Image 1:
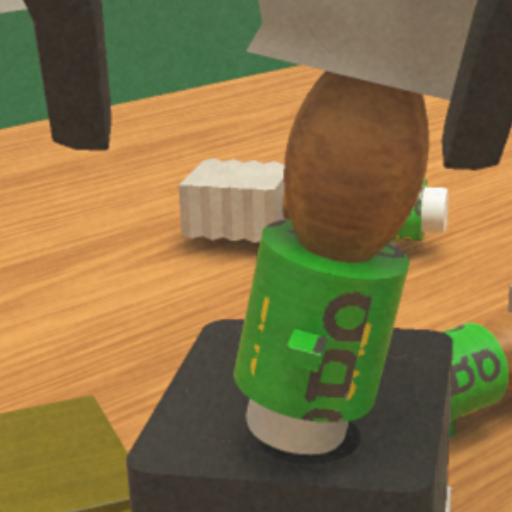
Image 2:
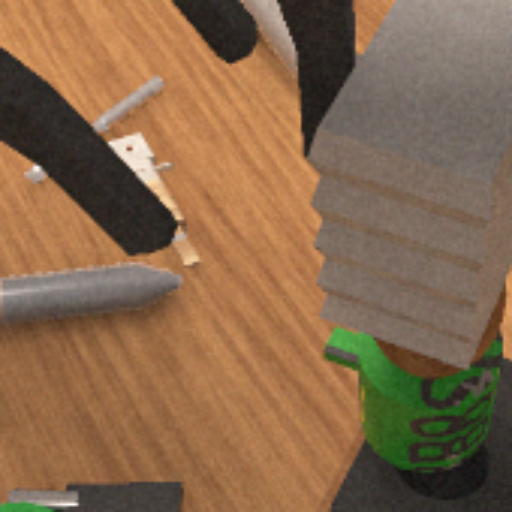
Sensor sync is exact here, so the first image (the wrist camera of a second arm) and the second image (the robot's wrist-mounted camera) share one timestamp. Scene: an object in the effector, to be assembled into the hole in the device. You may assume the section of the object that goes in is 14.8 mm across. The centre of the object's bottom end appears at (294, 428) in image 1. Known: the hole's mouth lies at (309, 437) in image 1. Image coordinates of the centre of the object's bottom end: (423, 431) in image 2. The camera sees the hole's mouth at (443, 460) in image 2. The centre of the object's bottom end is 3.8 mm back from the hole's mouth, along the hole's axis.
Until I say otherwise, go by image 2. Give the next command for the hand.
Tilt the object's back end 12° away from the camera, pivoting on its lower end. Shift the object 3.9 mm right and 2.5 mm toward the camera. Then slide it straight in.
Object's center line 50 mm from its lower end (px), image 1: (370, 98)
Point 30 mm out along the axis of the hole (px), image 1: (307, 251)
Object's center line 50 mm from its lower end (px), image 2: (438, 260)
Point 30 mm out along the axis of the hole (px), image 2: (462, 339)
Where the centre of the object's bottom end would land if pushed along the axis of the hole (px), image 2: (421, 445)
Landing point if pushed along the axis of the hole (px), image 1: (295, 451)
